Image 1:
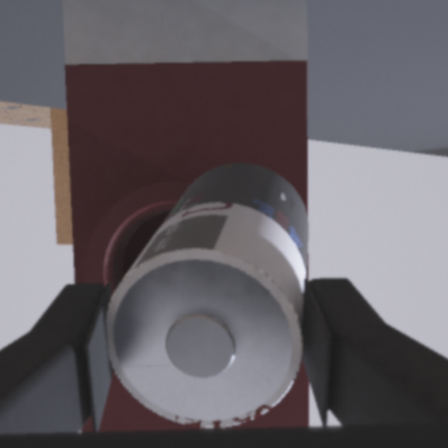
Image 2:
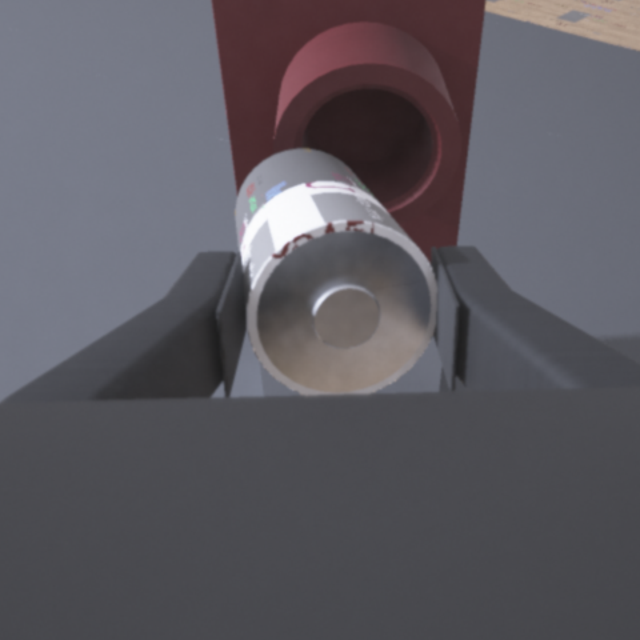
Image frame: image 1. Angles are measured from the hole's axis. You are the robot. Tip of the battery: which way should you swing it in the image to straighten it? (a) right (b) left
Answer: b
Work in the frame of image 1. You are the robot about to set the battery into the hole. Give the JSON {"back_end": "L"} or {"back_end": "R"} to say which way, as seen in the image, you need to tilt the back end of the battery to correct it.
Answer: {"back_end": "R"}
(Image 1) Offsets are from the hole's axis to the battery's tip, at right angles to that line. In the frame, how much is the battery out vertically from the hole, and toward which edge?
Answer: 11.5 mm, toward the top edge
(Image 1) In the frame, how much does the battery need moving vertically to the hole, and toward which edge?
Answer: 11.5 mm, toward the bottom edge
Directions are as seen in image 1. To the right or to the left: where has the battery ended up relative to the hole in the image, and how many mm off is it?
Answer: To the right, 16.7 mm
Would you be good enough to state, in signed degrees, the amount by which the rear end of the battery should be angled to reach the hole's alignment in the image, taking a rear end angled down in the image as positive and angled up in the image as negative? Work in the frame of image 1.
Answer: -17.3°
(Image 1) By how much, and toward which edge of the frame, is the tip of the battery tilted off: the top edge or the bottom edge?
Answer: 17.3° toward the top edge
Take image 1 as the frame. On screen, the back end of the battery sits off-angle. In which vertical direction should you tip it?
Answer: Up
